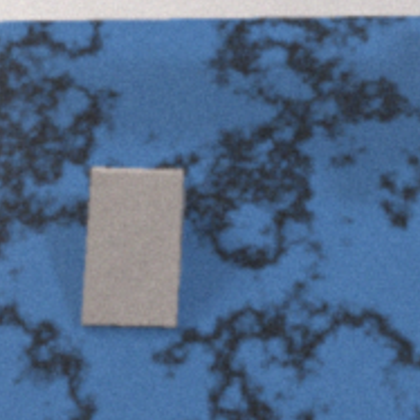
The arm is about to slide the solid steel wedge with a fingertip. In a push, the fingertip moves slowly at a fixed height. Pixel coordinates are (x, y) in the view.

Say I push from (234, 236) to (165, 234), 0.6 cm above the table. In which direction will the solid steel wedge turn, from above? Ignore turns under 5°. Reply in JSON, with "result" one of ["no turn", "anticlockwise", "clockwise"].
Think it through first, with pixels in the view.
In the view, it goes mostly left.
The center of mass is at (136, 233).
The push's line passes through the center of mass.
Pushing left, through the center of mass, slides it with almost no turn.
Answer: {"result": "no turn"}
